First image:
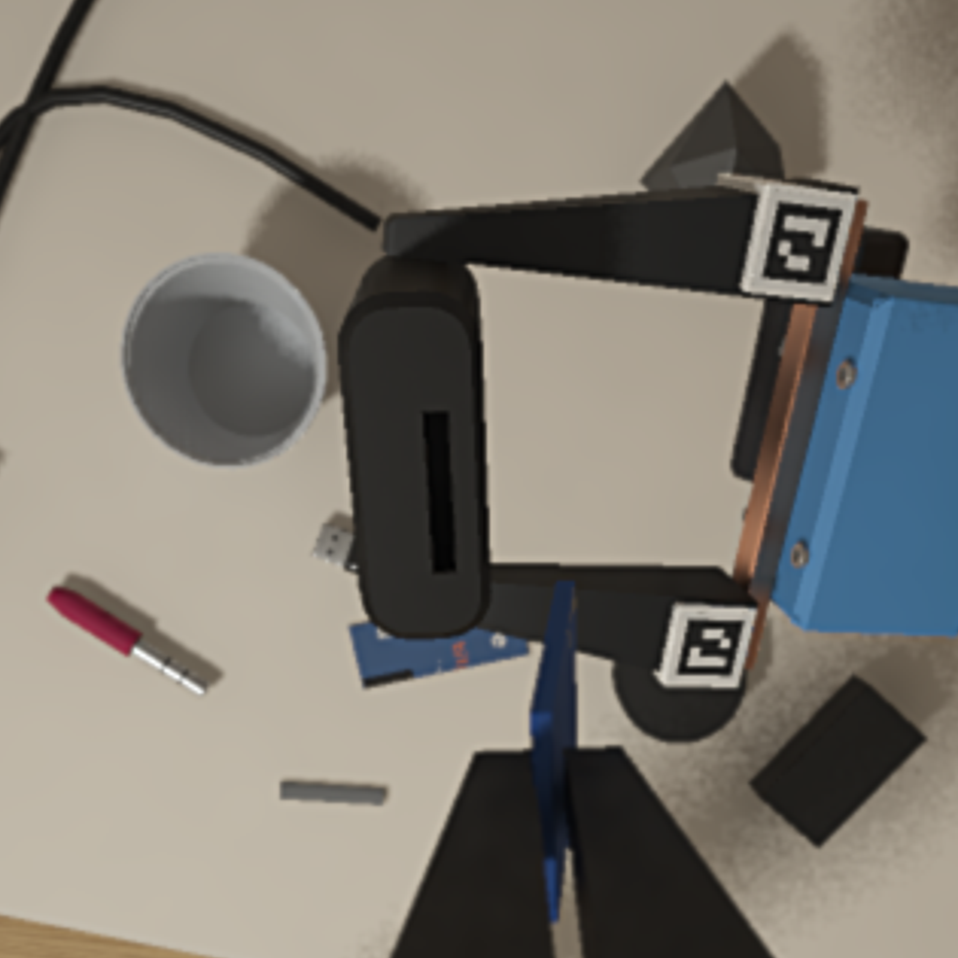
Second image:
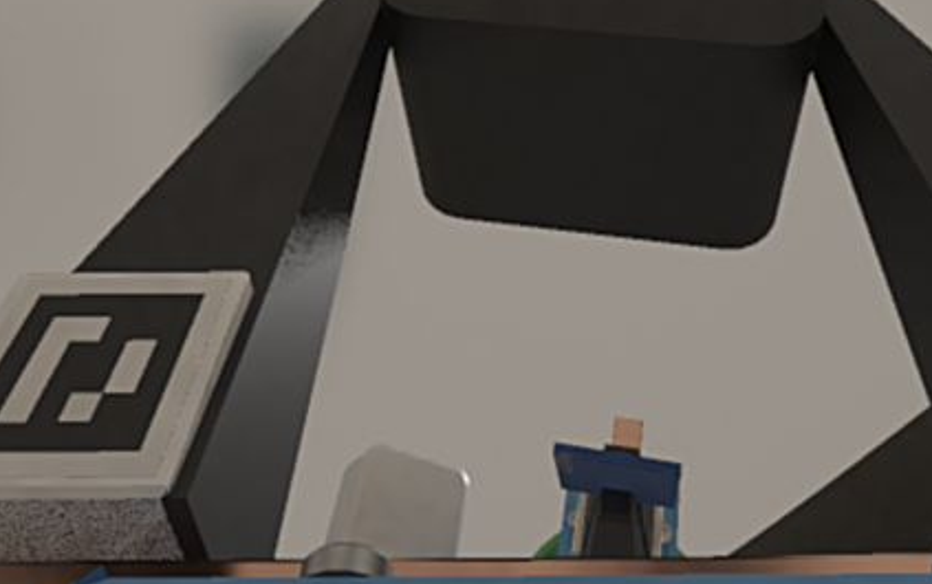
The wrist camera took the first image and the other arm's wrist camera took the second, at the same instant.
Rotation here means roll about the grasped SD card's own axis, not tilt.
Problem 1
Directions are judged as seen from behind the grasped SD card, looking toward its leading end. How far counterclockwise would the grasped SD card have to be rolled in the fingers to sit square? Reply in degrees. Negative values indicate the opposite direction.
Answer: -1

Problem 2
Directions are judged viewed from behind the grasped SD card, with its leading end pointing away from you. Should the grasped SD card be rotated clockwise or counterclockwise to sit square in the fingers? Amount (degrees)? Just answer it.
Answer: Clockwise, 1°
